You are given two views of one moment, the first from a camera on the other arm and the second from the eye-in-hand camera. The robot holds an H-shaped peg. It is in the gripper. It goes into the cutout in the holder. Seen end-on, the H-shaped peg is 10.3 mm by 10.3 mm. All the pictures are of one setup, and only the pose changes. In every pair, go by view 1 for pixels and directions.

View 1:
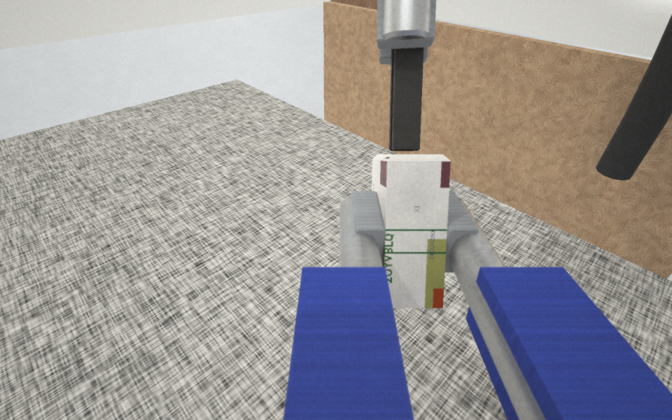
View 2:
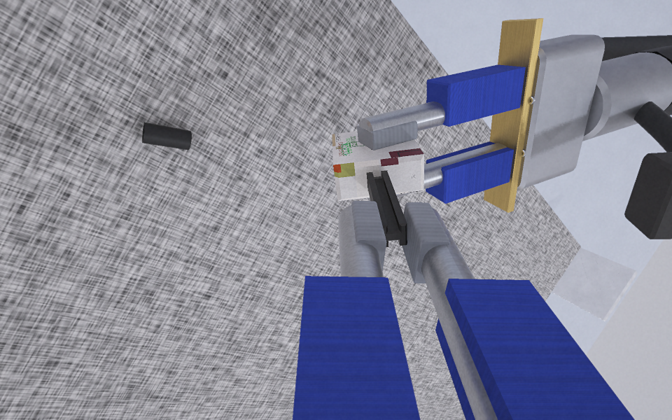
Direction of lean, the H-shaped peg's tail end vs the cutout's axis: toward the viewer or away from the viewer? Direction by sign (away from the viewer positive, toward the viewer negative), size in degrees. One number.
0
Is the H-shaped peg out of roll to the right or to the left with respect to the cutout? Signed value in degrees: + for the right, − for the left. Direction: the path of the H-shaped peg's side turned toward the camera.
0
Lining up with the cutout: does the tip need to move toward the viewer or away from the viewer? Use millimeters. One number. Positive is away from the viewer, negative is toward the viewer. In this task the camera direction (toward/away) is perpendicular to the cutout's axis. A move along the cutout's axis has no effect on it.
0
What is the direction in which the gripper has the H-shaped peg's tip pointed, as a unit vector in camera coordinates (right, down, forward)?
[0.00, 0.99, 0.16]

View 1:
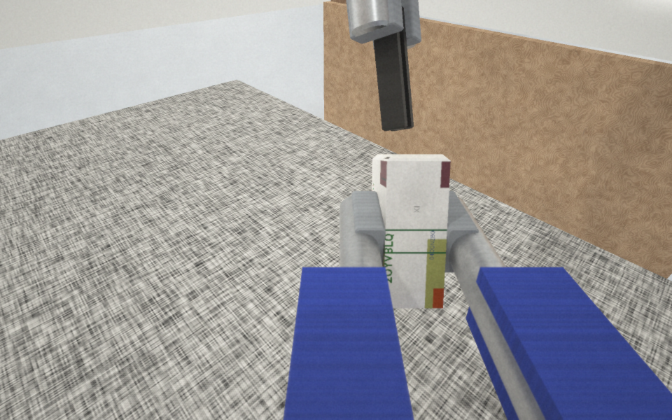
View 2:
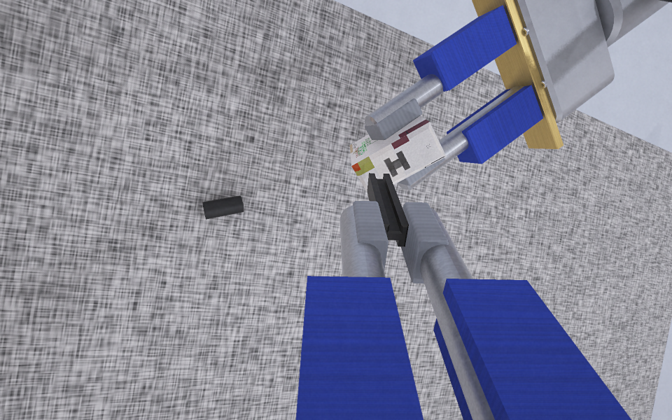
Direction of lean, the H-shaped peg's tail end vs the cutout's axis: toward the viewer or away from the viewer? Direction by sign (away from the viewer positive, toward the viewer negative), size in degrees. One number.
0
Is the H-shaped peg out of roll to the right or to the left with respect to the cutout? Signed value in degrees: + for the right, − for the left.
-33
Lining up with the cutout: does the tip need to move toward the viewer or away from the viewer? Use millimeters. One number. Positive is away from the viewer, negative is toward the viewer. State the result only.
-12
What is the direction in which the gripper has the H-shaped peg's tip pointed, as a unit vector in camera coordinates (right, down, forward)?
[0.12, 0.98, 0.13]

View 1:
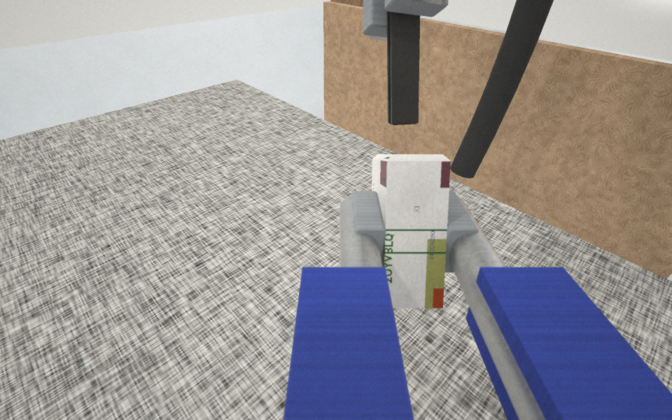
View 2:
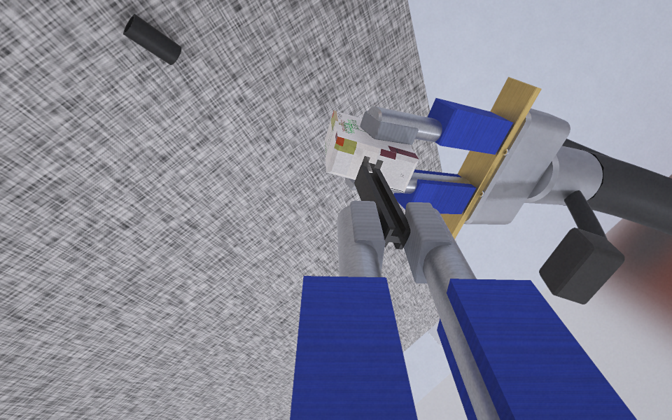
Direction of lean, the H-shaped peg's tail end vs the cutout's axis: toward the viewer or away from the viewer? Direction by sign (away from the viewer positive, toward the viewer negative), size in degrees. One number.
-8
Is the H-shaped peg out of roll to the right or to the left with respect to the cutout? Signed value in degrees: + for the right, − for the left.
+1
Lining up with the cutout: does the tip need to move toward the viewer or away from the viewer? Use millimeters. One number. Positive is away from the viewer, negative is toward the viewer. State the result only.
-4
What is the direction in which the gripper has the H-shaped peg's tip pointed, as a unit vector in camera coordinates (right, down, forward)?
[0.05, 0.96, 0.29]

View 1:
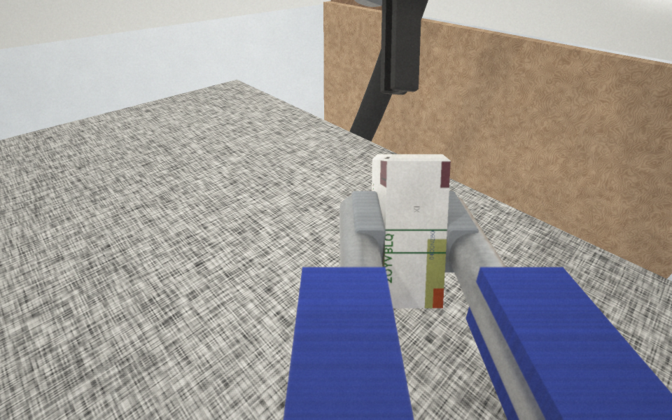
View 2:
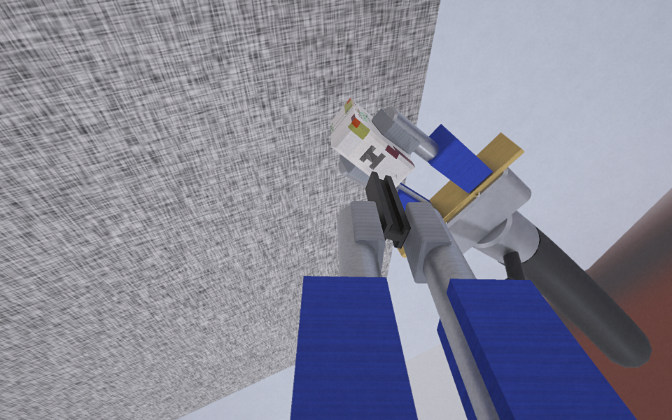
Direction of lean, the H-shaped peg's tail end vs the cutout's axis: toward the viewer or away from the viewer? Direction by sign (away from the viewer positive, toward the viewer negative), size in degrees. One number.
0
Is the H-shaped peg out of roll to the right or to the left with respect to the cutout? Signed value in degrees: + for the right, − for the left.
+23
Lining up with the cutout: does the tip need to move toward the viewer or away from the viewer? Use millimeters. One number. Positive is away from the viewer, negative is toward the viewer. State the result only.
+4
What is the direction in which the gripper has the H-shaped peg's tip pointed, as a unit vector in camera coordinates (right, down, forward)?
[0.00, 0.99, 0.16]

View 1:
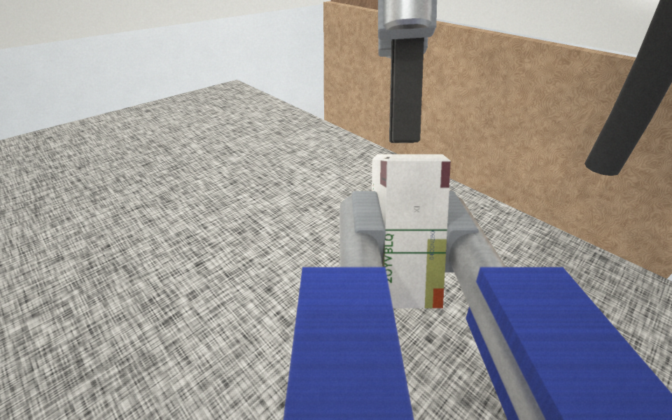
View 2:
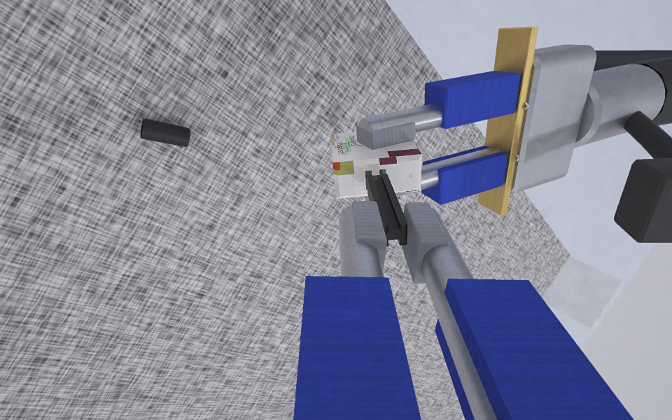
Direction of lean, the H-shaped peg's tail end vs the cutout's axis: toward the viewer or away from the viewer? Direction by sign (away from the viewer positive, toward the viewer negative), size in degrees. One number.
0
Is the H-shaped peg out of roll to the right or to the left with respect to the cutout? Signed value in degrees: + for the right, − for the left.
0
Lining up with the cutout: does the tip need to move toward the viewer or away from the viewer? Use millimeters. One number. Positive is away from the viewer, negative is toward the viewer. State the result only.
0
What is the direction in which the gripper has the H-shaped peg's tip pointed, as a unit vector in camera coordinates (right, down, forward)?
[0.00, 0.99, 0.16]
